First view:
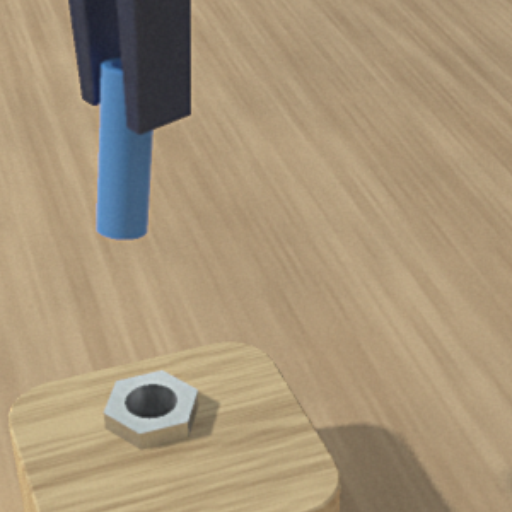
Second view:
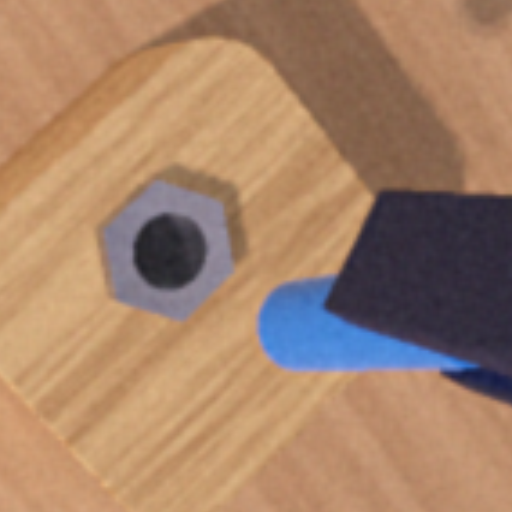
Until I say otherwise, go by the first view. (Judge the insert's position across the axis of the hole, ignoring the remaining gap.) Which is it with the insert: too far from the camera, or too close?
Too close to the camera, 2 mm.
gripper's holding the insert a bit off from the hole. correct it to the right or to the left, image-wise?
to the right
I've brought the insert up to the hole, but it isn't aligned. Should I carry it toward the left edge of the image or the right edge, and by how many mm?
The right edge, 3 mm
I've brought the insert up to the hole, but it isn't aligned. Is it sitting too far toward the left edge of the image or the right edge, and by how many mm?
The left edge, 3 mm
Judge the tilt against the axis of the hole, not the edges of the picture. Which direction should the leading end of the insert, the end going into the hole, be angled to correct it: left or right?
right
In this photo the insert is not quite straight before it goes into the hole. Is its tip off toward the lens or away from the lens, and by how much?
Toward the lens, 8.8°
